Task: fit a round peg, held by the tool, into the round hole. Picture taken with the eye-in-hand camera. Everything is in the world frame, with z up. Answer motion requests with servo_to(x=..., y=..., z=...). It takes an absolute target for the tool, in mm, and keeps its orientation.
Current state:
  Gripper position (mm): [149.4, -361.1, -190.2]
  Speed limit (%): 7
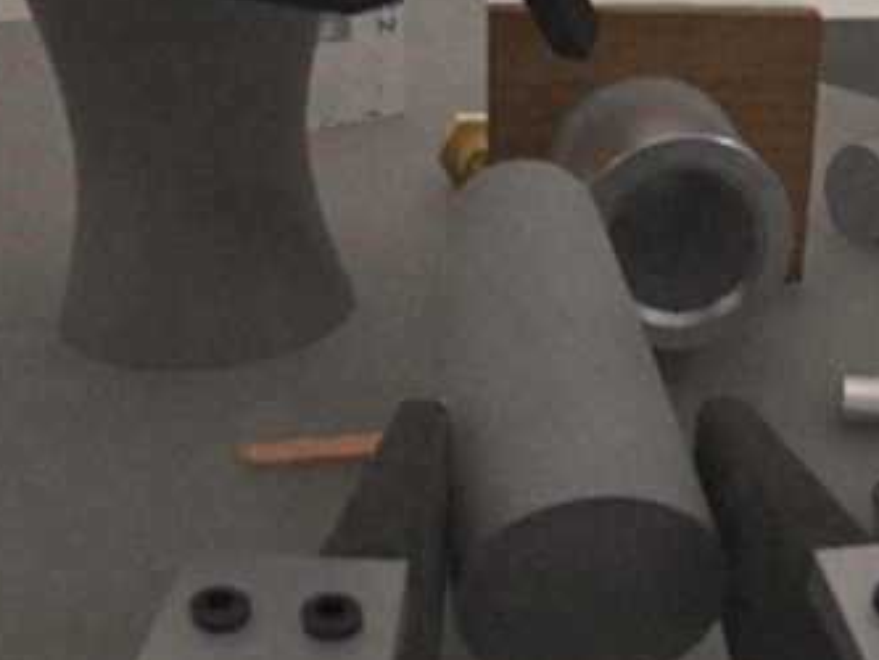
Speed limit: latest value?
7%
